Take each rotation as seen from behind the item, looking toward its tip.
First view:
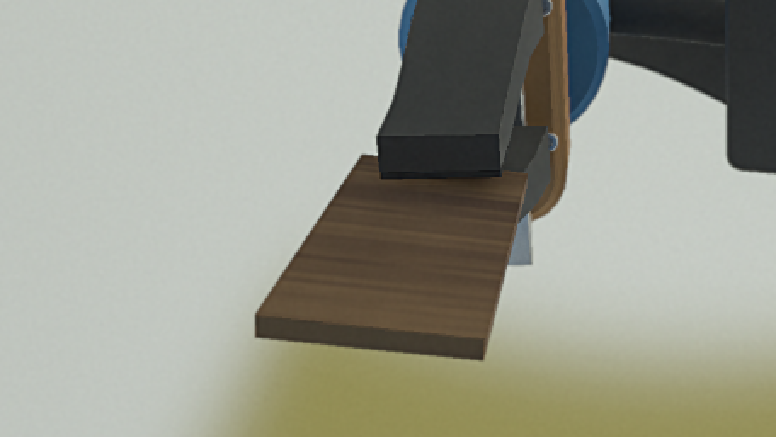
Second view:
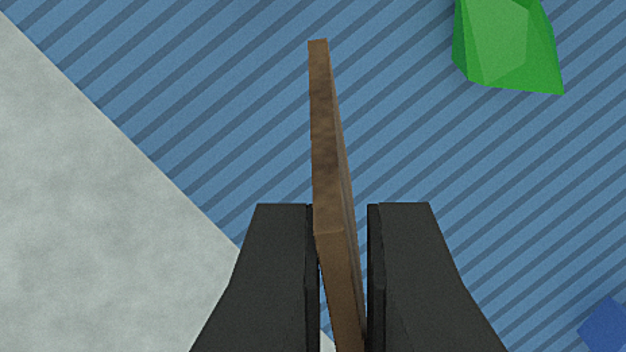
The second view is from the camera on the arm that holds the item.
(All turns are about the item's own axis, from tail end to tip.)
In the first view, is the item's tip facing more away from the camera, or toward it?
toward
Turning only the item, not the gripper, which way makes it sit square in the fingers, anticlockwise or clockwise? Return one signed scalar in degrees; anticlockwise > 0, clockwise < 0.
-8
